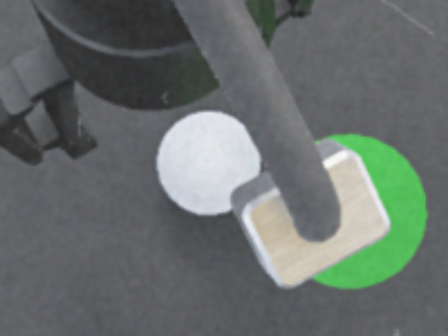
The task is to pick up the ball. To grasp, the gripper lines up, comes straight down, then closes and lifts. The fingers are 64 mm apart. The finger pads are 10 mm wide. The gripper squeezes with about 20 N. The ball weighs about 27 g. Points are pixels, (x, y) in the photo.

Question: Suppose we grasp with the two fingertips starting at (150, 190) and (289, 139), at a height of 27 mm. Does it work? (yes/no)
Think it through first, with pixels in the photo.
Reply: Way in: clear.
The fingers overlap it by 17 mm from their tips.
Width at the pads: 42 mm
Once gripped, the pads press on it about 10° from head-on.
Weight: about 27 g
Center of mass: (208, 163), 3 mm horizontally from the middle of where it's gripped
The pads can hold that.
Answer: yes
